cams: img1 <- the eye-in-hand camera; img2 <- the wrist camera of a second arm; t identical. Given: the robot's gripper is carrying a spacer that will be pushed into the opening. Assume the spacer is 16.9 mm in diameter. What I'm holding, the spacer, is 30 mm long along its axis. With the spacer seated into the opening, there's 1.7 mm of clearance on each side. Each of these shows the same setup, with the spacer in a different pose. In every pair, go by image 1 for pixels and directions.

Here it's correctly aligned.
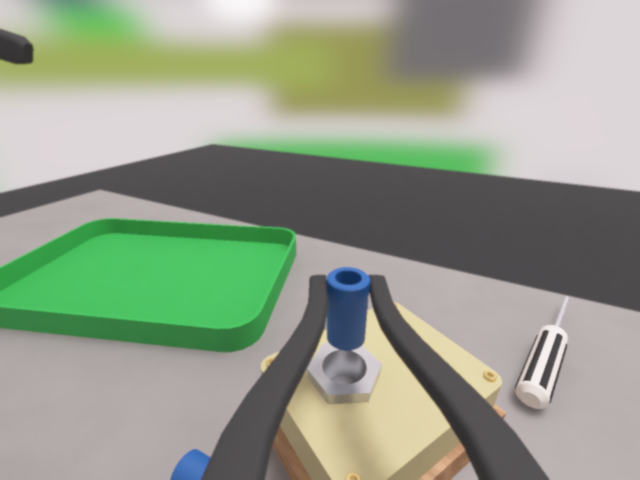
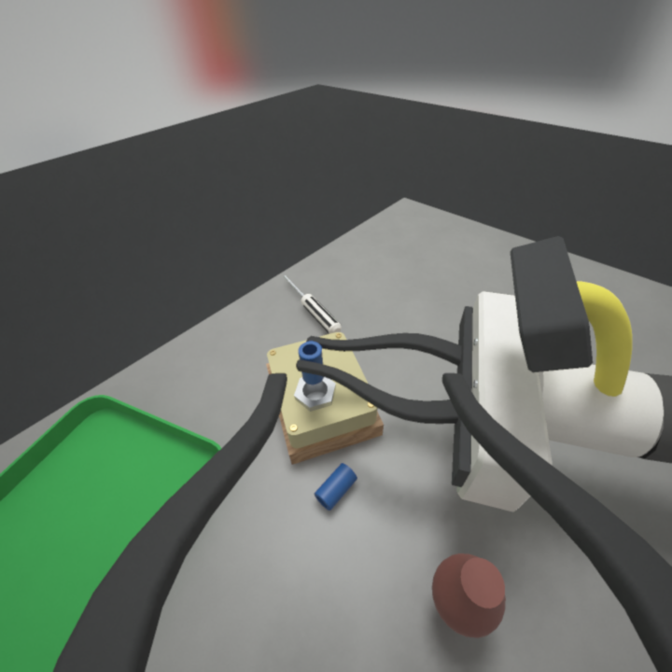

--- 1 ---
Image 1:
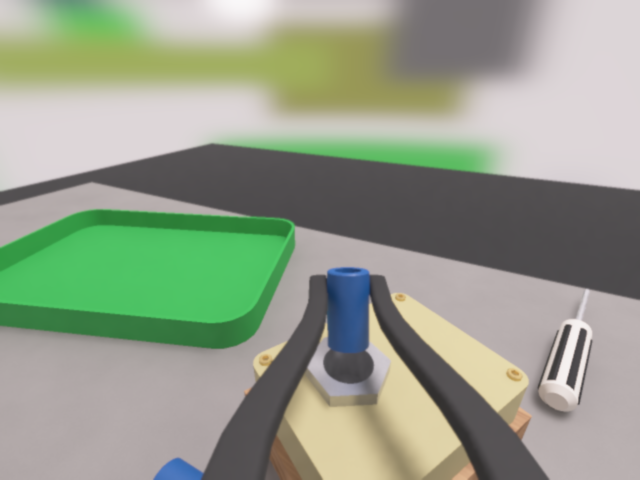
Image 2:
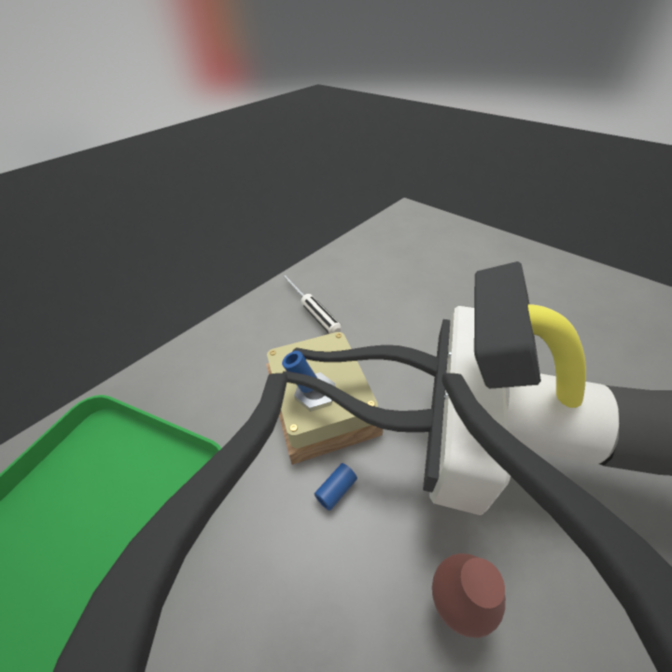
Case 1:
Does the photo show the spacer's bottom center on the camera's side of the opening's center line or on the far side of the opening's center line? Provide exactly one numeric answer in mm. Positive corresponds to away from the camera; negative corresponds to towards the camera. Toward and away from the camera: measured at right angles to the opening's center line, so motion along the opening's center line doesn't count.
4.5
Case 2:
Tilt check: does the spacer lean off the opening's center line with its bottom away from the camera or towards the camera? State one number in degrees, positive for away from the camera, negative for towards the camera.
-21

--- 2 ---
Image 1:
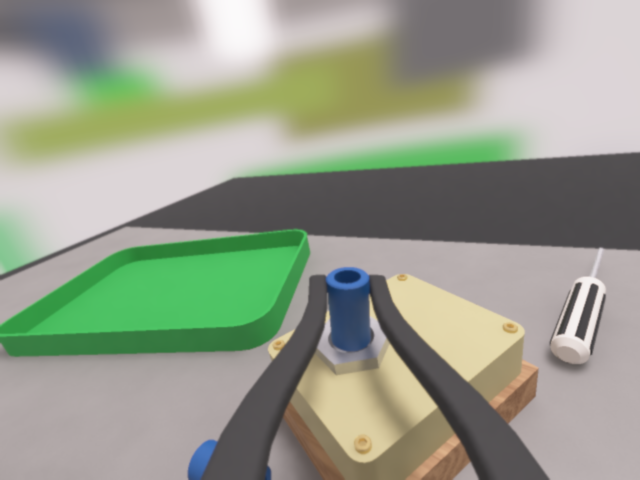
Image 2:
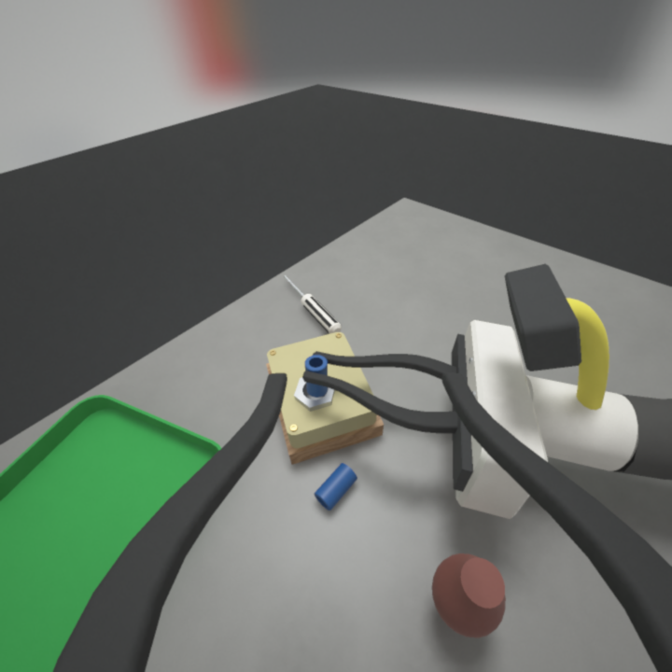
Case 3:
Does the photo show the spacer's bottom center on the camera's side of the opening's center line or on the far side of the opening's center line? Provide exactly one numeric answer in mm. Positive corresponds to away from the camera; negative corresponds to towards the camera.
-2.1
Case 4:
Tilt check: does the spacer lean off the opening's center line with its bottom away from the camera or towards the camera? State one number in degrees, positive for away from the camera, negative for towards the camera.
1
